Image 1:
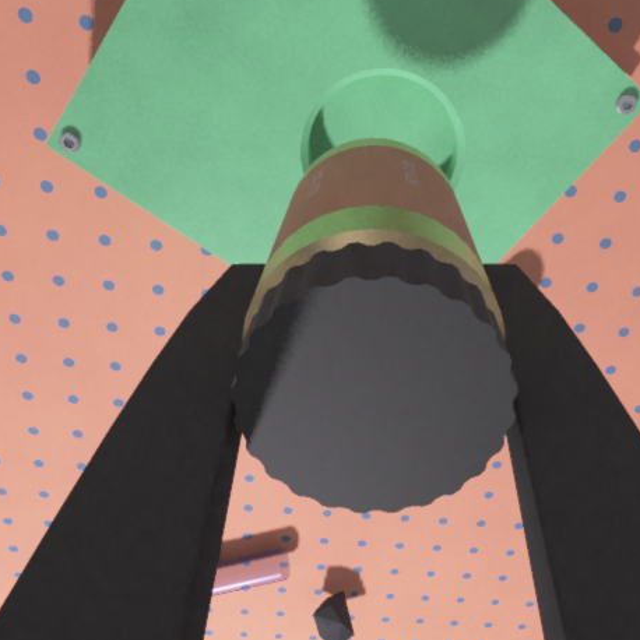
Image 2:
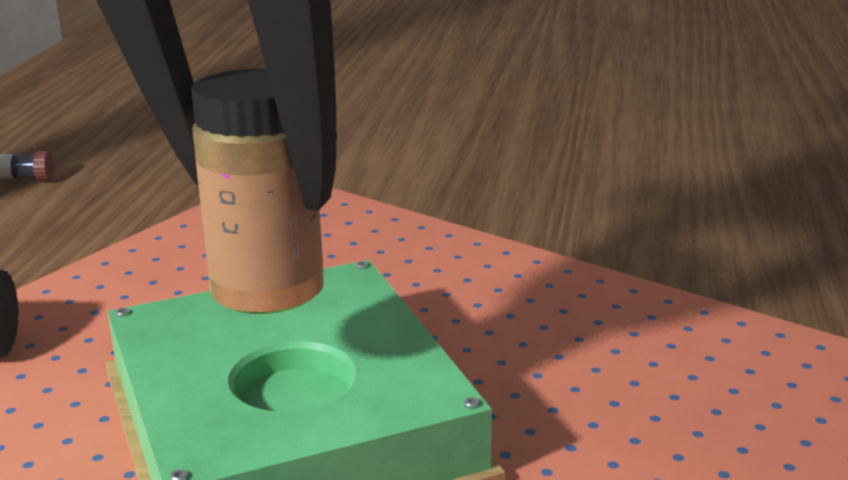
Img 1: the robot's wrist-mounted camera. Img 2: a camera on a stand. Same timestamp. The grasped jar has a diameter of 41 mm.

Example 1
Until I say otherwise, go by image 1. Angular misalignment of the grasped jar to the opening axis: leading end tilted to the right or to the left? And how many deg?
Right, 1 deg
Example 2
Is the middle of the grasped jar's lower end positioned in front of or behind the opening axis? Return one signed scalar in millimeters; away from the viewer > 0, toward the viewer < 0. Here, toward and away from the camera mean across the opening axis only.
+5.5
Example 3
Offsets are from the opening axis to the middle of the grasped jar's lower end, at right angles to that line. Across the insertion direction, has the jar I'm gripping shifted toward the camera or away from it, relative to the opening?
It has shifted away from the camera.
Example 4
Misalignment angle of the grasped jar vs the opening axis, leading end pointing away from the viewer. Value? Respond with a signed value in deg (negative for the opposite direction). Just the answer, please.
+2
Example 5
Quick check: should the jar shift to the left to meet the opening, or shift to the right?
It should shift to the right.
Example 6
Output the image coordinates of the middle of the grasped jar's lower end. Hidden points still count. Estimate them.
(373, 220)
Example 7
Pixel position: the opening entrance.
(383, 155)
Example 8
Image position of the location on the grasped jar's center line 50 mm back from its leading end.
(374, 314)
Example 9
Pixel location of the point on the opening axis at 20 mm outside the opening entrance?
(385, 174)
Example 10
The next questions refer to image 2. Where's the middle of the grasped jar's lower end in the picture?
(267, 290)
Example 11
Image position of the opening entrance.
(292, 374)
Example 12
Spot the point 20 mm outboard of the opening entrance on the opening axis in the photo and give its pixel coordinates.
(288, 329)
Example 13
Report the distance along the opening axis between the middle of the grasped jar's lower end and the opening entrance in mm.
38.5 mm
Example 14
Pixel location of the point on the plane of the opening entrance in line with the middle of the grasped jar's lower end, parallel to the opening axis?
(275, 379)
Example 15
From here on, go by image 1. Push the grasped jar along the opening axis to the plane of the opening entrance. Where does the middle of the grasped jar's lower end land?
(370, 174)
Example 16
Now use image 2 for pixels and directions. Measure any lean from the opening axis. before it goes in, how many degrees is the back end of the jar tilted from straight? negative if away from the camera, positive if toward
-2°
